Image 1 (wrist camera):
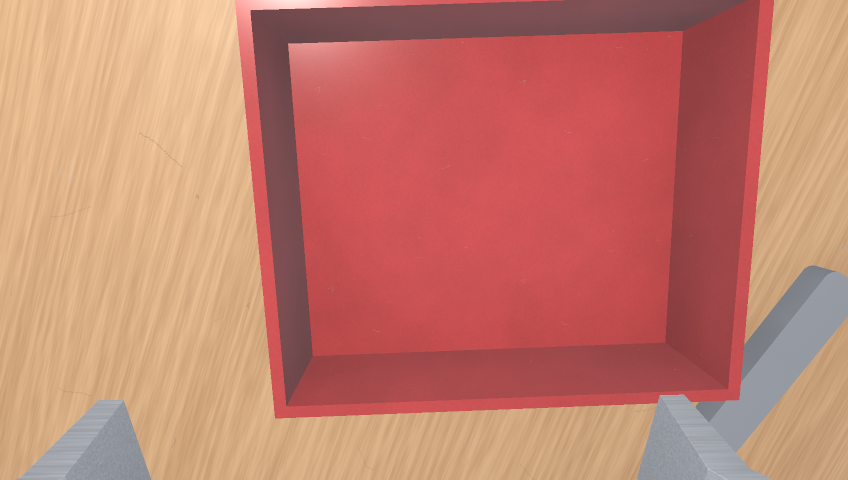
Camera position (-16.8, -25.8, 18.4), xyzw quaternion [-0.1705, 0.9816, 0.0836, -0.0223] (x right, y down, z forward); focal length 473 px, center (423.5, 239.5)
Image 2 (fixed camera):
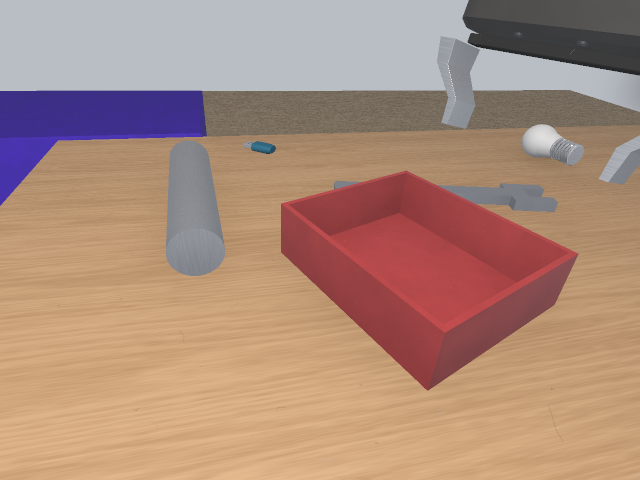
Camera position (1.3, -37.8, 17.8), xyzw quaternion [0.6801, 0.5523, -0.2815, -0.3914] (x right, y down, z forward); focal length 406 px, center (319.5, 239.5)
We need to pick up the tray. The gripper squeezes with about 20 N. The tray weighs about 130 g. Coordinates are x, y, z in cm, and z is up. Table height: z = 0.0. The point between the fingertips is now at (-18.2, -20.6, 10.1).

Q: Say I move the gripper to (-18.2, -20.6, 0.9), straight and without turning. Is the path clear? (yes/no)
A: no

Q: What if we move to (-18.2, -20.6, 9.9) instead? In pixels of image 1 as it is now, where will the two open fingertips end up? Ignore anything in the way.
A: (145, 437) and (642, 432)

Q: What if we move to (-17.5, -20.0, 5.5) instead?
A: (202, 358) and (539, 355)

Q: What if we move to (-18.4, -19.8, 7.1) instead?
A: (205, 405) and (584, 401)

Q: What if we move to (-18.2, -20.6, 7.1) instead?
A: (207, 373) and (591, 370)

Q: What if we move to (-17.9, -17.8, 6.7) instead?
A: (173, 453) and (532, 449)
